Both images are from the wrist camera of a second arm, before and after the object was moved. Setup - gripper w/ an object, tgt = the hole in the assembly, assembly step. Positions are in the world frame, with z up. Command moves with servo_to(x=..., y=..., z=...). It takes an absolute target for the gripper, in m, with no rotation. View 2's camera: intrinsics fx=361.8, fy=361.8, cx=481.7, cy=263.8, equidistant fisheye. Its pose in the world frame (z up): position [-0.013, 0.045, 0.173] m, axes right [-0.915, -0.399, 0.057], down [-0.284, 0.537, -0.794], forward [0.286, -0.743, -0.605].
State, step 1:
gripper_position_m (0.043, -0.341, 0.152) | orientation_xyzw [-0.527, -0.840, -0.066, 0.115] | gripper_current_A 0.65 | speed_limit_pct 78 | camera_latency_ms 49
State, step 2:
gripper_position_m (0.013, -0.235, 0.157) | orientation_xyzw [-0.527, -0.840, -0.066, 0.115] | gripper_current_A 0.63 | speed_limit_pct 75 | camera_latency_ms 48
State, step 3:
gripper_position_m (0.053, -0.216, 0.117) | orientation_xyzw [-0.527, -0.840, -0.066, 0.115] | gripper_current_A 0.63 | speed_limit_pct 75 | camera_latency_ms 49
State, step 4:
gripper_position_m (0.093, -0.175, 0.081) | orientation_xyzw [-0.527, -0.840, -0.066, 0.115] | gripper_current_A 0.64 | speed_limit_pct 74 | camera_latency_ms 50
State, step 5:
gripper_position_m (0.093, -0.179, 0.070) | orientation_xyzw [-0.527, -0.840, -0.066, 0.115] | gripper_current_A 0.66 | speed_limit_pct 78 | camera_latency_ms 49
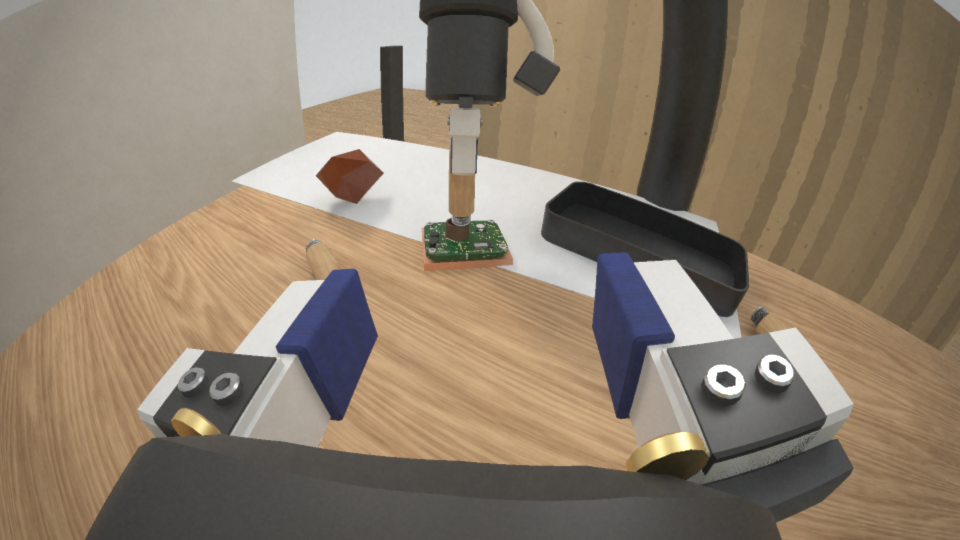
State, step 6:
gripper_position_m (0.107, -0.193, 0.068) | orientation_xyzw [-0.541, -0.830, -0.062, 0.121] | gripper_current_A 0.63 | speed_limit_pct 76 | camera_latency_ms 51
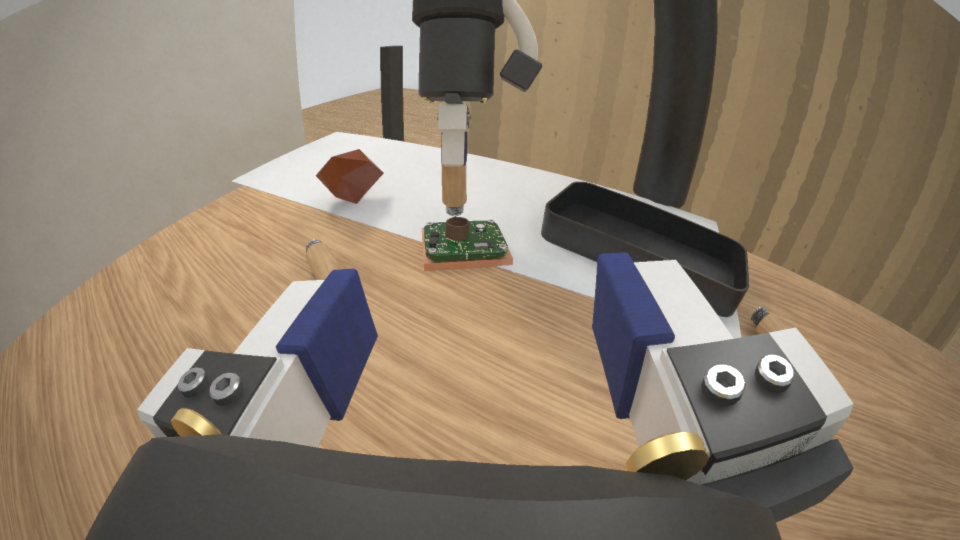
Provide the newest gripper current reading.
0.63 A

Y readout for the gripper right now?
-0.193

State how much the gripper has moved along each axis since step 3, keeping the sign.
(0.054, 0.023, -0.049)

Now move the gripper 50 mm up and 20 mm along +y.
servo_to(x=0.107, y=-0.173, z=0.118)
